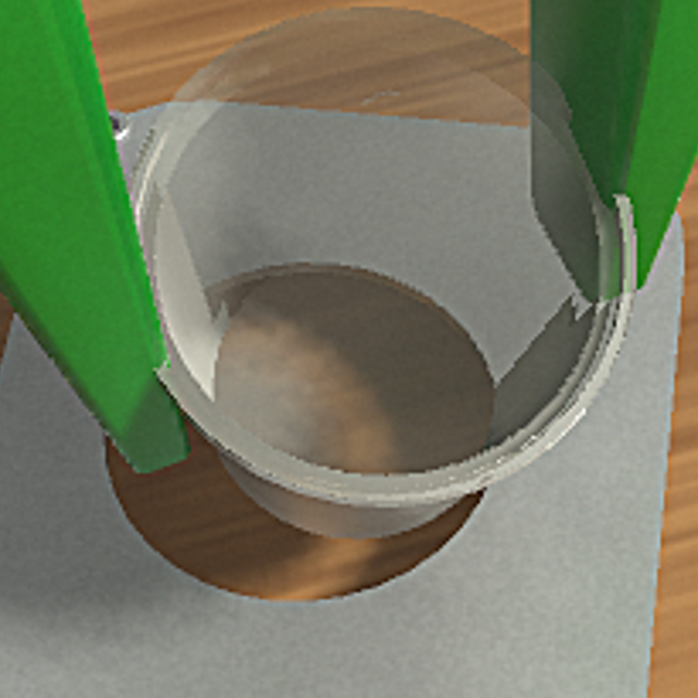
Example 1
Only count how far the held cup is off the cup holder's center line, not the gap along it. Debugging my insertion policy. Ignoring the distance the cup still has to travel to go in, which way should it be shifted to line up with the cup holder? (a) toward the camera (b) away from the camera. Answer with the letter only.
b
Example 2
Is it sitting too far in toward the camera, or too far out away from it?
Too far in toward the camera
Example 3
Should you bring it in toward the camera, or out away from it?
Out away from it
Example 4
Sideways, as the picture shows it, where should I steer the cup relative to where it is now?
Further left
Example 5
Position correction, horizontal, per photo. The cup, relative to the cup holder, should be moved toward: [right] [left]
Left
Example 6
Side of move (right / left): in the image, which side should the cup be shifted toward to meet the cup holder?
Left
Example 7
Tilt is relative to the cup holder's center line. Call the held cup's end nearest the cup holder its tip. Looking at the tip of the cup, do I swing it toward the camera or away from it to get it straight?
Toward
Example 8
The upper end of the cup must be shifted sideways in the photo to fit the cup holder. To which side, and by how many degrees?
Left, 5°
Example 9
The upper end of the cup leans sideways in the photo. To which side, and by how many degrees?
Right, 5°
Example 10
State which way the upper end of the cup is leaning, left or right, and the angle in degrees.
Right, 5 degrees
